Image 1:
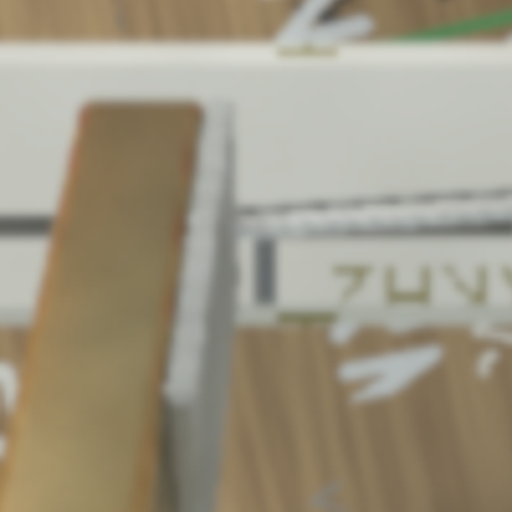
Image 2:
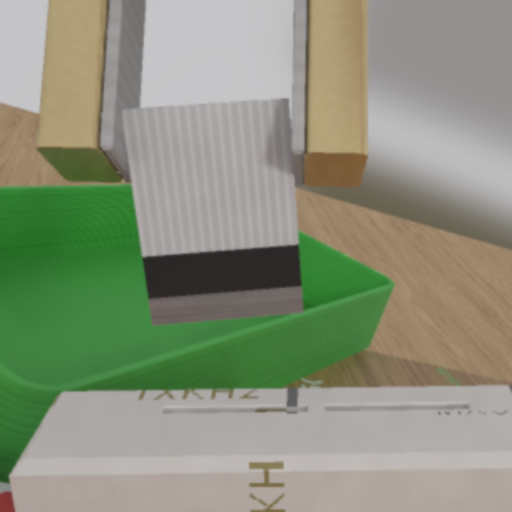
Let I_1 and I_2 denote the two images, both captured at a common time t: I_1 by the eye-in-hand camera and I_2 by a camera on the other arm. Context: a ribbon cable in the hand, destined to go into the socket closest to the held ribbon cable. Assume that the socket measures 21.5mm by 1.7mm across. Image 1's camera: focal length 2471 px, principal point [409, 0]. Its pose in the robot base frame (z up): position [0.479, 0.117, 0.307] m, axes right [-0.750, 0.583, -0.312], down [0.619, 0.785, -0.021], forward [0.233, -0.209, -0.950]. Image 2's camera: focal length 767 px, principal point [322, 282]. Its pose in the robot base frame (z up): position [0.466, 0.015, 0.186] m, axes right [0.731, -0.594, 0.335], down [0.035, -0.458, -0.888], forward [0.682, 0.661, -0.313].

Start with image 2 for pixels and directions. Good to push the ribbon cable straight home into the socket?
Not yet. Tilt the ribbon cable's rear end 3 deg to the right, pivoting on its leading end. Turn it 4 deg clockwise, as seen from its rear end. Move the ribbon cable 2.3 mm away from the viewer. Then guide it straight in.
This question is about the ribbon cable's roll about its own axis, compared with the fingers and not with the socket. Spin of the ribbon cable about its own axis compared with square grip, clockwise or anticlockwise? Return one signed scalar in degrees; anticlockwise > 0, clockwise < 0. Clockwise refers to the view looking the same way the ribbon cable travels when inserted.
4
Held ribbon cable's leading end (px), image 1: [381, 203]
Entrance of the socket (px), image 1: [377, 226]
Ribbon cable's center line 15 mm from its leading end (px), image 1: [397, 211]
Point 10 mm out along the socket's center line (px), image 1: [380, 233]
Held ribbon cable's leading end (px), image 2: [228, 317]
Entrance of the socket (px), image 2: [234, 408]
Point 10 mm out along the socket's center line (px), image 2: [231, 348]
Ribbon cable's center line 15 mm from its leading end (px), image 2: [217, 213]
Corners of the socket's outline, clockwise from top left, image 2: [163, 406], [306, 404], [306, 410], [161, 412]
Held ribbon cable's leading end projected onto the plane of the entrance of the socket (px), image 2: [233, 416]
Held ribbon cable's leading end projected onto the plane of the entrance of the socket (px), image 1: [377, 195]
